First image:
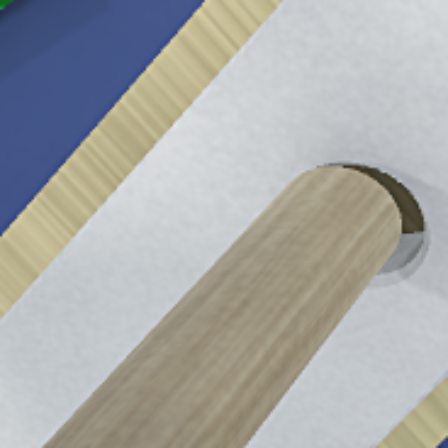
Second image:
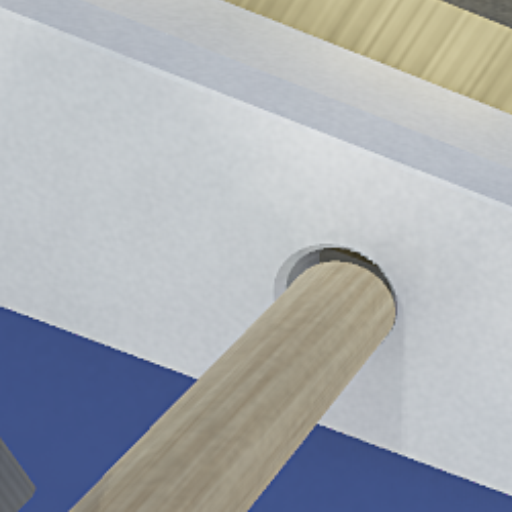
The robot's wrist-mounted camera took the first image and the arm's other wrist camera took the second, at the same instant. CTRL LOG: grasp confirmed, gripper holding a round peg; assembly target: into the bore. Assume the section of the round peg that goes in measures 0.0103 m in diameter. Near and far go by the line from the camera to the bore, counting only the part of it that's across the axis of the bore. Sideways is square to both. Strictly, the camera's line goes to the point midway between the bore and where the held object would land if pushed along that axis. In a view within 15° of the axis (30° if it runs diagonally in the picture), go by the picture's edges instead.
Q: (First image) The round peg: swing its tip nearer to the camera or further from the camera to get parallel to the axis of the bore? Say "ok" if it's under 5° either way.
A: ok
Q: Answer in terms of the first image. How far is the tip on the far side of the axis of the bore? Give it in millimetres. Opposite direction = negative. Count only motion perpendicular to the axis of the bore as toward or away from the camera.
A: -1.7
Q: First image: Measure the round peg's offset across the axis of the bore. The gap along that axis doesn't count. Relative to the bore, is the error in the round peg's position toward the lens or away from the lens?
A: Toward the lens
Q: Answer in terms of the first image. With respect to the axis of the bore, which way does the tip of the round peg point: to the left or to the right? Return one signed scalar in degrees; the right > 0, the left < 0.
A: -1.6
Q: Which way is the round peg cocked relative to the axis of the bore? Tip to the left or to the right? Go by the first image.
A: left
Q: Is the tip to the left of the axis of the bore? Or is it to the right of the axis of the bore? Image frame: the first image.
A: left
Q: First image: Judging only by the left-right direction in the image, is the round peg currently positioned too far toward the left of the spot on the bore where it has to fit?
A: Yes
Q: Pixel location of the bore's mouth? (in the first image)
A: [356, 226]
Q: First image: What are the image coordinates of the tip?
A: [345, 213]
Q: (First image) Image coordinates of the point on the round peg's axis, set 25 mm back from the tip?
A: [172, 418]
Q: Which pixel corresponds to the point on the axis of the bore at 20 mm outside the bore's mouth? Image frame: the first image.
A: [213, 387]
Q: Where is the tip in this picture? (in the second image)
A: [347, 301]
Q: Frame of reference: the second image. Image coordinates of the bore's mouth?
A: [335, 300]
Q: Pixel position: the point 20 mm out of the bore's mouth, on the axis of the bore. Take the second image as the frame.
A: [208, 420]
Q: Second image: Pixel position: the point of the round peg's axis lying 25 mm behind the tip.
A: [197, 471]
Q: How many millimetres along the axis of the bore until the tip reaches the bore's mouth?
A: 1.3 mm
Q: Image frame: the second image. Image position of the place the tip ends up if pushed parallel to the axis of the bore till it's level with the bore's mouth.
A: [354, 294]
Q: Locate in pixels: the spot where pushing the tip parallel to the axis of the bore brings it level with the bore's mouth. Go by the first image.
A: [353, 204]
